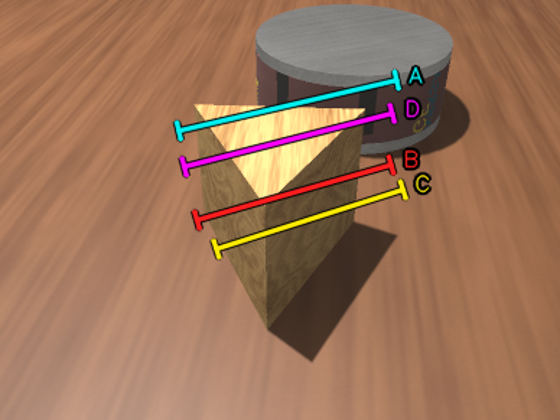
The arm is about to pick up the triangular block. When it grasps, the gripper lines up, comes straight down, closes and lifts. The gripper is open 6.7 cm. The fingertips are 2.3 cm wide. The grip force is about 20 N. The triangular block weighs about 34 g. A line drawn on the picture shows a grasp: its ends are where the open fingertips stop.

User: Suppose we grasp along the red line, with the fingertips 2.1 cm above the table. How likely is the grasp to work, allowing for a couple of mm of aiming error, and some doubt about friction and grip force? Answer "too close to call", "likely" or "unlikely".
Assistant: likely
